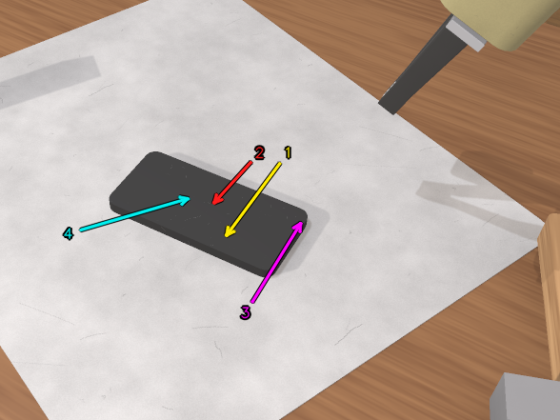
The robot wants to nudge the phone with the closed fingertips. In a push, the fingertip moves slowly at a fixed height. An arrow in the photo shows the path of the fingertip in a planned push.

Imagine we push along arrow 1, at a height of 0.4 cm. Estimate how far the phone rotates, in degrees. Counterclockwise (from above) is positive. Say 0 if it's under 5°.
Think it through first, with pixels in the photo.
The push goes from (279, 163) to (226, 235).
In the photo, it goes mostly down.
The center of mass is at (207, 210).
The push's line passes right of the center of mass.
Pushing down, right of the center of mass, turns it clockwise.
Answer: -36
